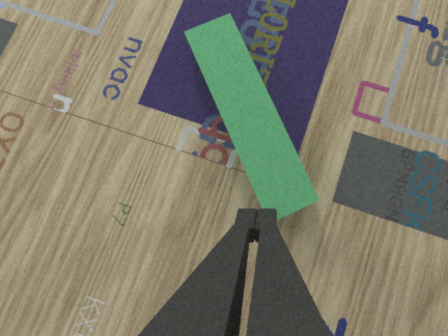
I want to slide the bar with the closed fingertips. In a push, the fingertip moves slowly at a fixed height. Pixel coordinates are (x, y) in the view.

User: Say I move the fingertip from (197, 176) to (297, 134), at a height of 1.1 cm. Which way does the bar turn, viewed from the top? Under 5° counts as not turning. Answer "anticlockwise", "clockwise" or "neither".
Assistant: anticlockwise
